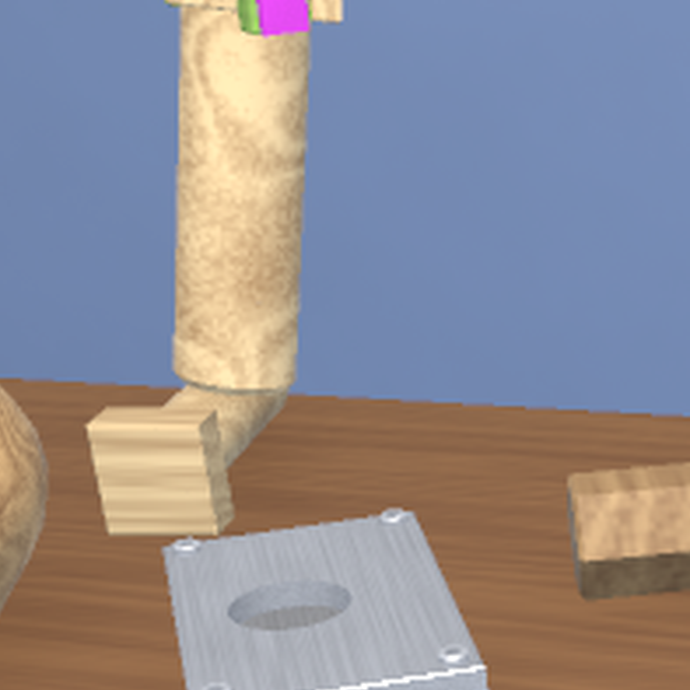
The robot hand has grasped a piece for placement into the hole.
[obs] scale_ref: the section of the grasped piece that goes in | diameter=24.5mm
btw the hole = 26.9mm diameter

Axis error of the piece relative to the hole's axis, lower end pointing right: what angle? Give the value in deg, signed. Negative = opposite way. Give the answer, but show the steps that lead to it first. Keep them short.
Lower end at [234, 384]
50 mm back along its center line: [242, 132]
If it were straight, that would be at [193, 134]
The difference has a component of 49.5 px right
At about 5.22 px/mm, that's 49.5 / 5.22 = 9.5 mm
Its upper end leans asin(9.5 / 50) = 11° that way, so its lower end points left
Answer: -11
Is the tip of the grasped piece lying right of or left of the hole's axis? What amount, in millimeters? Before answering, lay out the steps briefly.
Lower end at [234, 384], hole at [289, 604]
Gap along the axis ≈ 51.0 mm
Pushed straight in, it lands at [272, 611]
Its miss has a component of 18.2 px left
Scale that way ≈ 4.66 px/mm
Offset = 18.2 / 4.66 = 3.9 mm
Answer: Left, 3.9 mm
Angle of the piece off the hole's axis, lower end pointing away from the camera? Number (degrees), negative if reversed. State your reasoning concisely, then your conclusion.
If it were straight, the piece would be seen about 73° from end-on
It's seen about 77° from end-on
Its upper end leans 77 - 73 = 4° away from the camera, so its lower end points towards the camera
Answer: -4
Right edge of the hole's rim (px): [351, 596]
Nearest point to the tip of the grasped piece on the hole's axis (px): [253, 378]
